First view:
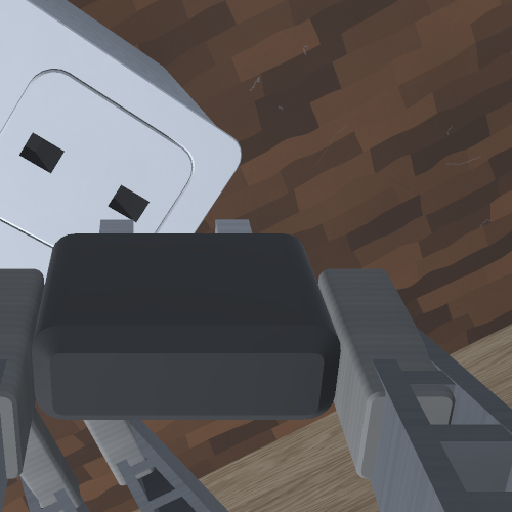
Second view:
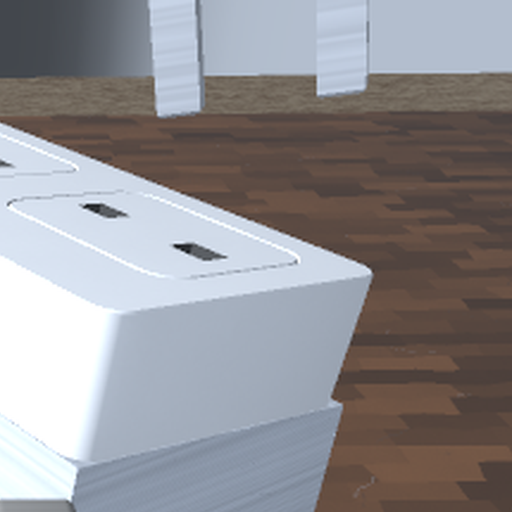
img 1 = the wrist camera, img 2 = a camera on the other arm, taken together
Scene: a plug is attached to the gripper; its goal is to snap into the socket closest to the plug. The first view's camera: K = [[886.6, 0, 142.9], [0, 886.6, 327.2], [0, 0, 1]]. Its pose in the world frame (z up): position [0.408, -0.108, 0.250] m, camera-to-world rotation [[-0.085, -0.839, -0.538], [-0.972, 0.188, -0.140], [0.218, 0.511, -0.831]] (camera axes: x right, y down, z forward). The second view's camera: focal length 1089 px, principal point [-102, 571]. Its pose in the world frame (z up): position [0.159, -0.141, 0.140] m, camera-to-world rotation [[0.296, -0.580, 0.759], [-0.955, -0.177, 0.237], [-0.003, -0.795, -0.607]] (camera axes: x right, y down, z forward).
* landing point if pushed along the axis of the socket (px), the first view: [142, 195]
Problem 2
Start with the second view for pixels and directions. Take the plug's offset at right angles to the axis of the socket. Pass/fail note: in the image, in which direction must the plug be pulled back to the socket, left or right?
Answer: Left
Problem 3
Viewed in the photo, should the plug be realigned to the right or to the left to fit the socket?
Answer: Left
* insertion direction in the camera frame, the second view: [-0.10, 0.83, 0.55]
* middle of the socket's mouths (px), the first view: [86, 179]
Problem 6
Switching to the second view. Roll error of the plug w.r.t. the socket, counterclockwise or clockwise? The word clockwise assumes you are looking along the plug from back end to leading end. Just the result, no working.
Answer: counterclockwise
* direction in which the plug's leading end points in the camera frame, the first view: [0.00, -0.50, 0.87]
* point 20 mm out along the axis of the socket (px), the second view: [179, 97]
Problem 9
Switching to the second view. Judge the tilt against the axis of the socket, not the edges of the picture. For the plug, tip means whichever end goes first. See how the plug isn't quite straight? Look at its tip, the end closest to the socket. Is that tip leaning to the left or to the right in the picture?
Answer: Right
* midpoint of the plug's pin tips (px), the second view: [259, 104]
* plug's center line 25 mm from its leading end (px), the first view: [178, 287]
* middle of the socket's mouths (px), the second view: [149, 230]
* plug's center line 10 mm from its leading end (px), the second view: [257, 27]
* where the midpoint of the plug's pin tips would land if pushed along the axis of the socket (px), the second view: [219, 253]
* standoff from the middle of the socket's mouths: 21.7 mm
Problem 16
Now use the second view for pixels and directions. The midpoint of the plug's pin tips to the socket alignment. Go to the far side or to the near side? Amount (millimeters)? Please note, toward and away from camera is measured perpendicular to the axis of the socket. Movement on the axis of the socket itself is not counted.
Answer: far side, 6.1 mm
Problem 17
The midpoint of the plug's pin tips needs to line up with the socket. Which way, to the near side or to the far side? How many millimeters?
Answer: far side, 6.1 mm
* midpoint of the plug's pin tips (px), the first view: [174, 228]
